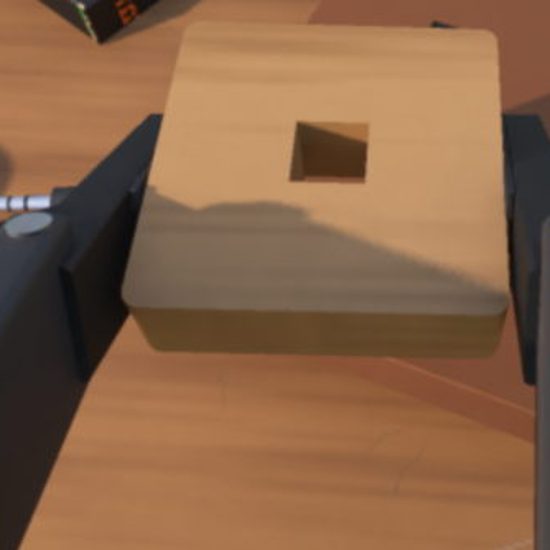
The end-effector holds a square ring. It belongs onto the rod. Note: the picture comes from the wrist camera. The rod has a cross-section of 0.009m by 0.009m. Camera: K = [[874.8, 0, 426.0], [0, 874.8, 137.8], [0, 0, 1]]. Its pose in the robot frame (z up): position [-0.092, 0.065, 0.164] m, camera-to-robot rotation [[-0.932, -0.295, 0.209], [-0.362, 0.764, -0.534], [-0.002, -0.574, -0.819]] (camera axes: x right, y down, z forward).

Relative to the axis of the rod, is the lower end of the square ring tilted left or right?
left
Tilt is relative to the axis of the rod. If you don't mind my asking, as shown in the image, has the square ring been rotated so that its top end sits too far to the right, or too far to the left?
Its top end sits 2° too far to the right.
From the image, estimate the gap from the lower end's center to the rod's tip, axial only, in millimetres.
6.5 mm
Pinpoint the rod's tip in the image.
[449, 39]
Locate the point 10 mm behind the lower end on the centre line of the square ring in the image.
[331, 164]
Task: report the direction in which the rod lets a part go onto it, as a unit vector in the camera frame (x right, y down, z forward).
[0.00, 0.57, 0.82]
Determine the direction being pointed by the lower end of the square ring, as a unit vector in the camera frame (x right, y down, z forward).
[-0.03, 0.59, 0.80]
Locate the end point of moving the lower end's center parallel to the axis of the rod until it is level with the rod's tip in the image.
[339, 228]
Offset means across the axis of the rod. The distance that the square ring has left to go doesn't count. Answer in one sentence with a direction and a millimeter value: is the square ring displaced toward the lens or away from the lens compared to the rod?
It is displaced 35.3 mm toward the lens.
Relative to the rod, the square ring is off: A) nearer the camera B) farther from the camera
A
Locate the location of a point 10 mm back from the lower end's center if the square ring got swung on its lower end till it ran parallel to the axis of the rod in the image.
[328, 166]
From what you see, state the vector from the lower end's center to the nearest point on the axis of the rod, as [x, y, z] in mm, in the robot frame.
[-2.1, -39.8, 0.0]
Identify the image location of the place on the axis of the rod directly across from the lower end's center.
[449, 12]
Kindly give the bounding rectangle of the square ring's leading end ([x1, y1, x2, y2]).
[144, 80, 499, 360]
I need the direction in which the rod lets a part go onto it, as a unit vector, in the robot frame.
[0.00, 0.00, -1.00]
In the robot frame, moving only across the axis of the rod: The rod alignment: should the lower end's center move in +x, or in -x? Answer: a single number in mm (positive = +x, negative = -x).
-2.1
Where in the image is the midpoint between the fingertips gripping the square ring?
[345, 159]
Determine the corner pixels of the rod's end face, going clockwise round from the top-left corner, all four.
[439, 23], [471, 32], [459, 56], [426, 47]
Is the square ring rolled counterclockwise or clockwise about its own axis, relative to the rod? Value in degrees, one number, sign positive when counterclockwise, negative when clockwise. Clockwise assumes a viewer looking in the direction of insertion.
20
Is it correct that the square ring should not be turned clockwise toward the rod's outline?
No
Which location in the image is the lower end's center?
[335, 205]
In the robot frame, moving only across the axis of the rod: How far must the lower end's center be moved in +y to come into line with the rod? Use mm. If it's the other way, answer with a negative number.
-39.8
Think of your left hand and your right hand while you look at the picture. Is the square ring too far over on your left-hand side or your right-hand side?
It's too far over on the left-hand side.
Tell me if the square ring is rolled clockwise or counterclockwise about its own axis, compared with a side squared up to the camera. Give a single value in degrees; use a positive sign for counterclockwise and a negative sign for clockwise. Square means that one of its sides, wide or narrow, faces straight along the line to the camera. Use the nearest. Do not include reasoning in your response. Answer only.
-9
